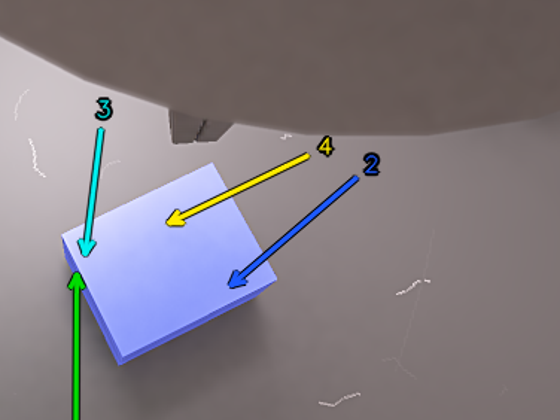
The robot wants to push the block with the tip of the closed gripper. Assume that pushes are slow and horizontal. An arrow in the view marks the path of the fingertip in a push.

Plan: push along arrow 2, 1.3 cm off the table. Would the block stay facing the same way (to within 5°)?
No.
